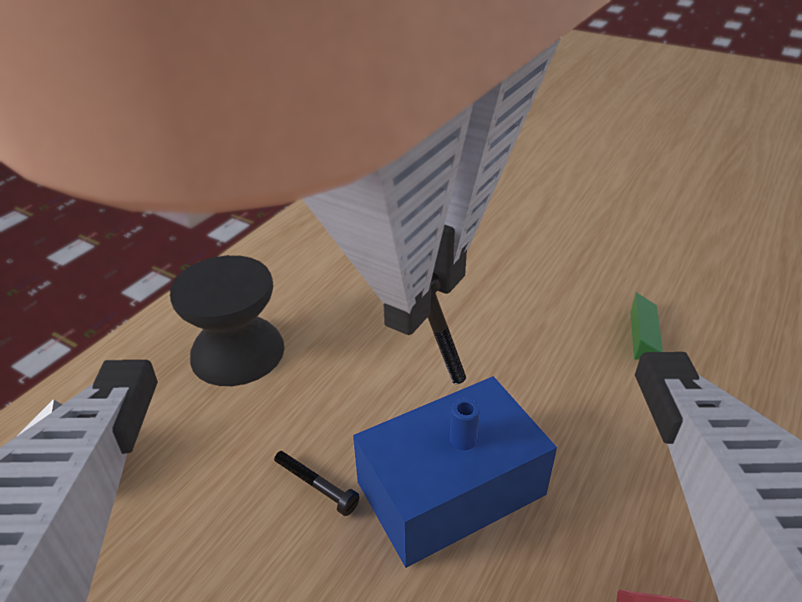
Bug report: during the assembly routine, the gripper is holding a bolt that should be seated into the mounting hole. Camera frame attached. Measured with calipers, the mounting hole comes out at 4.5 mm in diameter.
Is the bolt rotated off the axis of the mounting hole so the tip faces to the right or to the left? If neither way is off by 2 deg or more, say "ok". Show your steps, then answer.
Tip at [459, 379]
20 mm back along its center line: [435, 315]
If it were straight, that would be at [462, 320]
The difference has a component of 28.2 px to the left
At about 4.23 px/mm, that's 28.2 / 4.23 = 6.7 mm
Its top leans asin(6.7 / 20) = 20° that way, so its tip points to the right
Answer: Right
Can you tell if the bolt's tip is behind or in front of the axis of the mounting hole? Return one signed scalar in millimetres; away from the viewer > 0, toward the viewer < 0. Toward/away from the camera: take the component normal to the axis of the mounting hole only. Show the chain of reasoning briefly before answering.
Tip at [459, 379], mounting hole at [465, 408]
Gap along the axis ≈ 14.6 mm
Pushed straight in, it lands at [456, 417]
Its miss has a component of 9.8 px toward the viewer
Scale that way ≈ 2.84 px/mm
Offset = 9.8 / 2.84 = 3.5 mm
Answer: -3.5
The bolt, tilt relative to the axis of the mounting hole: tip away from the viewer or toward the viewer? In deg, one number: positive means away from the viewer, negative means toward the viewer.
-8
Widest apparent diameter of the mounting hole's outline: 16 px
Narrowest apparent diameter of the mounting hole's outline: 12 px
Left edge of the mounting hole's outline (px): [457, 407]
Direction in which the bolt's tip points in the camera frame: [0.33, 0.83, 0.46]
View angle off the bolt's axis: 54 deg
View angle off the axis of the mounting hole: 41 deg
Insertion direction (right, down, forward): [0.01, 0.78, 0.63]
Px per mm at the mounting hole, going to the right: 3.7
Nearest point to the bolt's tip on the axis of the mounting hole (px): [468, 370]
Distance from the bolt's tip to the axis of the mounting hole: 4.1 mm
